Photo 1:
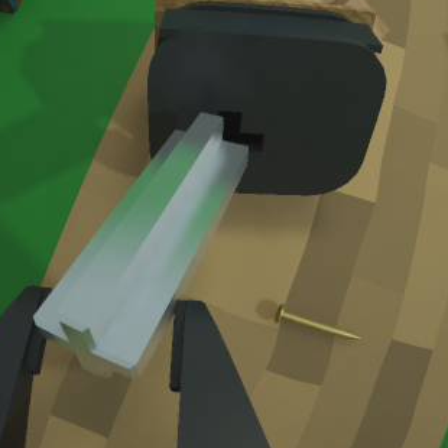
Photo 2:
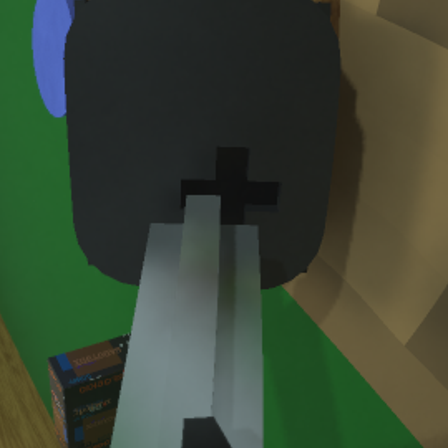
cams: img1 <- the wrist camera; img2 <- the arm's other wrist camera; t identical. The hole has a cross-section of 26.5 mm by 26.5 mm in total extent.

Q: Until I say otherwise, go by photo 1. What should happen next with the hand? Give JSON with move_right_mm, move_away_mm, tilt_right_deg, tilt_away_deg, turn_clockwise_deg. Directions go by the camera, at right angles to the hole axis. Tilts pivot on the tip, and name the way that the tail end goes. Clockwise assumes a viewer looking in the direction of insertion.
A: {"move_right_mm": 5.3, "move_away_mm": 7.1, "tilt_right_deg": 19, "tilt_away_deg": 3, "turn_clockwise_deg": 2}
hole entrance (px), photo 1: x=227, y=141
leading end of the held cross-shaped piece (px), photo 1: x=212, y=145
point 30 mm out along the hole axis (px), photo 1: x=228, y=200
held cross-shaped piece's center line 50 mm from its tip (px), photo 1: x=145, y=253
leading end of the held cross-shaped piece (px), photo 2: x=204, y=232
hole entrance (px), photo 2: x=230, y=195
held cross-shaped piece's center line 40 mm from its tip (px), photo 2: x=194, y=375
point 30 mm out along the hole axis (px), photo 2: x=237, y=246
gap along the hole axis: 11.2 mm
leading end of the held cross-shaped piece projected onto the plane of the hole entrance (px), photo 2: x=204, y=215
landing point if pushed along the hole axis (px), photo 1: x=212, y=125

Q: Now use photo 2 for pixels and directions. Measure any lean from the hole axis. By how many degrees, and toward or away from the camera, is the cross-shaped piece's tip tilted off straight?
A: 19 degrees, toward the camera.

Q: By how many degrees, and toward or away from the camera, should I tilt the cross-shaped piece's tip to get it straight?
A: 19 degrees, away from the camera.
